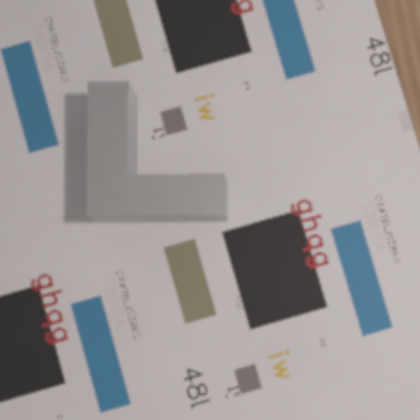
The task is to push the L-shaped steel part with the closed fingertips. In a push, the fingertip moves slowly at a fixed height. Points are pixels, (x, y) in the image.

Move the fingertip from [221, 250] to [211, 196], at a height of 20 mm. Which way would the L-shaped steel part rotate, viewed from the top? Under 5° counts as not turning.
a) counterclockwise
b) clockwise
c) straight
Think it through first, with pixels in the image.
In the image, it goes mostly up.
The center of mass is at [140, 172].
The push's line passes right of the center of mass.
Pushing up, right of the center of mass, turns it counterclockwise.
Answer: a
